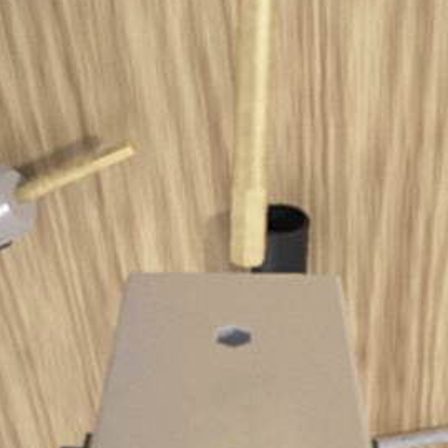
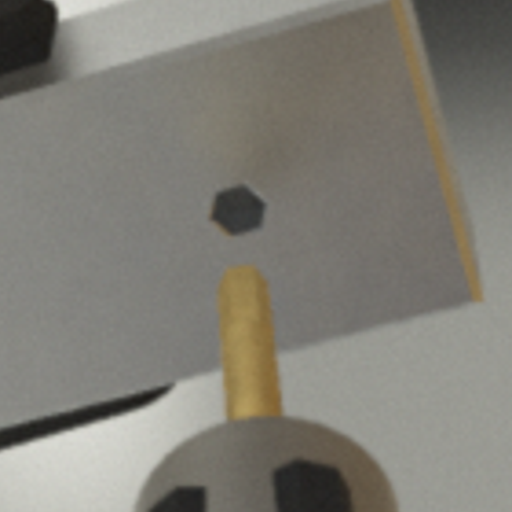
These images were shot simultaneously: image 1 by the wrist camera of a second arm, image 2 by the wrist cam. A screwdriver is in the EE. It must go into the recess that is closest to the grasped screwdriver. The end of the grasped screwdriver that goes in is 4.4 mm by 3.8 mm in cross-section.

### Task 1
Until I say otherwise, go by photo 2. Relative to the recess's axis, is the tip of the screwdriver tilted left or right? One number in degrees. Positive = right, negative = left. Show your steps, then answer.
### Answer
Tip at [242, 284]
30 mm back along its center line: [260, 476]
If it were straight, that would be at [235, 478]
The difference has a component of 24.4 px right
At about 13.69 px/mm, that's 24.4 / 13.69 = 1.8 mm
Its rear end leans asin(1.8 / 30) = 3° that way, so its tip points left
=> -3
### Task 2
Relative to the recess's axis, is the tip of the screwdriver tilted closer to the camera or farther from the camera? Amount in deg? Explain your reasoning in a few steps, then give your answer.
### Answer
If it were straight, the screwdriver would be seen about 28° from end-on
It's seen about 28° from end-on
Its rear end leans 28 - 28 = 0°
=> 0°
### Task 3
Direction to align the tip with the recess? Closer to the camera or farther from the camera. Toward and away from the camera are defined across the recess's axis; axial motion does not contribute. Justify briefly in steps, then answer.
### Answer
Photo 2: tip at [242, 284], recess at [238, 211]
Photo 1: tip at [247, 261], recess at [233, 336]
Let g be the gap along the axis, d the offset away from photo 2's camera, and s the offset to the right in photo 2
s ≈ 0.6 mm
In photo 2 it looks 6.0 mm out along the axis: 0.44 g + 0.9 d = 6.0
In photo 1 it looks 9.3 mm out along the axis: 0.86 g - 0.17 d + 0.49 s = 9.3
Solving: g = 10.8 mm, d = 1.4 mm
=> Closer
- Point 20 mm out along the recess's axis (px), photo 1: [235, 192]
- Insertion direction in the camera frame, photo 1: [0.01, 0.87, 0.48]
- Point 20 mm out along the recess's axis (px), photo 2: [234, 322]
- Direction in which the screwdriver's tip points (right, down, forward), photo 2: [-0.01, -0.55, 0.83]
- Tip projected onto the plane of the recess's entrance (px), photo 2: [244, 226]
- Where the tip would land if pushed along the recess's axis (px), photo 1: [245, 336]
